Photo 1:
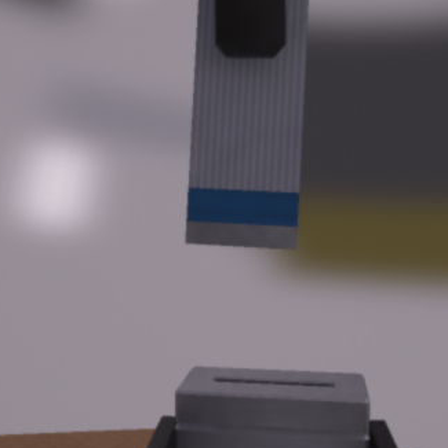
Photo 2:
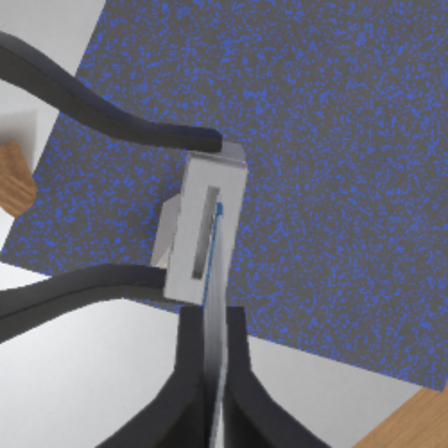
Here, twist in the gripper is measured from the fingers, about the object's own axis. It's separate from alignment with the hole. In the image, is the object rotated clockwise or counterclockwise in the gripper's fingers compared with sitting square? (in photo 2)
clockwise
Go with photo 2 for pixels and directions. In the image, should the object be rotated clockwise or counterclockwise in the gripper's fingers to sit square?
counterclockwise
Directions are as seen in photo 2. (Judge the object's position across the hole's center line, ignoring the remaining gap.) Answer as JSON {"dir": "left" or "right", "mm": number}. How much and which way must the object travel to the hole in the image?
{"dir": "left", "mm": 1.3}
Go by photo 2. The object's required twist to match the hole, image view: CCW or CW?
CW
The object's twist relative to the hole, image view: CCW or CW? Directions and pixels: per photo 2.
CCW
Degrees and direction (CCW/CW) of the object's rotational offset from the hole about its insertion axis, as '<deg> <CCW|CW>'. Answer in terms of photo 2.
2 CCW
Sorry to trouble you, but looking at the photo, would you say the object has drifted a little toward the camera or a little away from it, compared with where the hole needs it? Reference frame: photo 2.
toward
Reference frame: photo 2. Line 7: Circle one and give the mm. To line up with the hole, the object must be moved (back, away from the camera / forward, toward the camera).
Back, away from the camera, 6.0 mm
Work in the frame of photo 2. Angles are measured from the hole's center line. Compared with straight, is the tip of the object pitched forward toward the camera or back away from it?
The tip is pitched forward toward the camera.
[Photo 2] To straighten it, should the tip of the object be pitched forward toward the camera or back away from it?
The tip should be pitched back away from the camera.
